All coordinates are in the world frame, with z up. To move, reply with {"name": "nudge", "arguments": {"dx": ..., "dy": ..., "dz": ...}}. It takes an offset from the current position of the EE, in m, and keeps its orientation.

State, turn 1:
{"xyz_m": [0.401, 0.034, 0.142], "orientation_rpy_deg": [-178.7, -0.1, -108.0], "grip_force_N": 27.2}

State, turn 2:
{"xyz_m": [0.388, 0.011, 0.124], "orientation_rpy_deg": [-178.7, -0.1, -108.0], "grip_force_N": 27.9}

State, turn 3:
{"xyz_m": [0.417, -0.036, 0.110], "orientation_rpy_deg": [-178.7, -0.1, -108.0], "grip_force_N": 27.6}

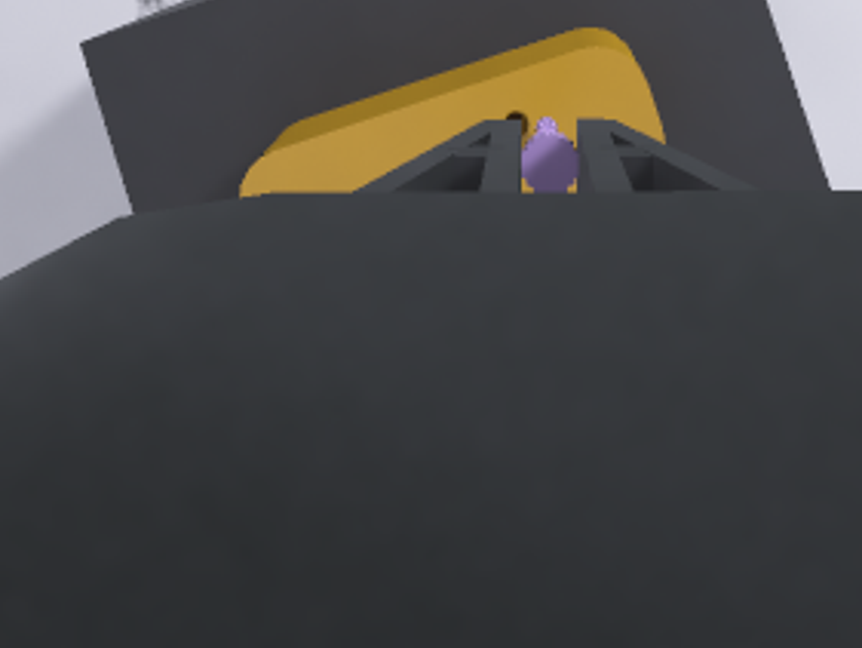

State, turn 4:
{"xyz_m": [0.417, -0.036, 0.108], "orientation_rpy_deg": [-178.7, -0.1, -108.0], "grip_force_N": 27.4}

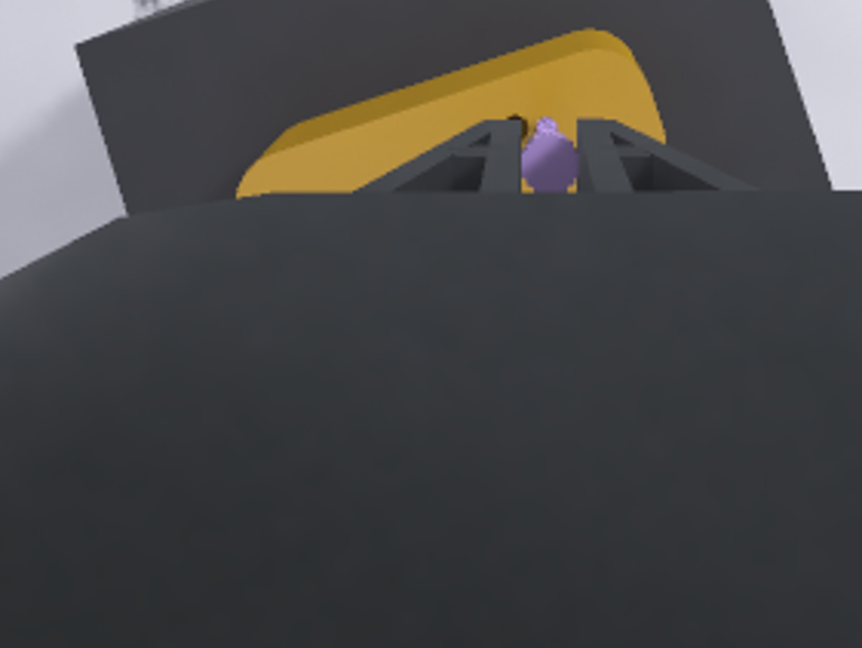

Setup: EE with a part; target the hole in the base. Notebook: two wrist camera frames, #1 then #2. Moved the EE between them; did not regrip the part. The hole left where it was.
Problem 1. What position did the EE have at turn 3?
[0.417, -0.036, 0.110]

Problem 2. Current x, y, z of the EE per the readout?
[0.417, -0.036, 0.108]
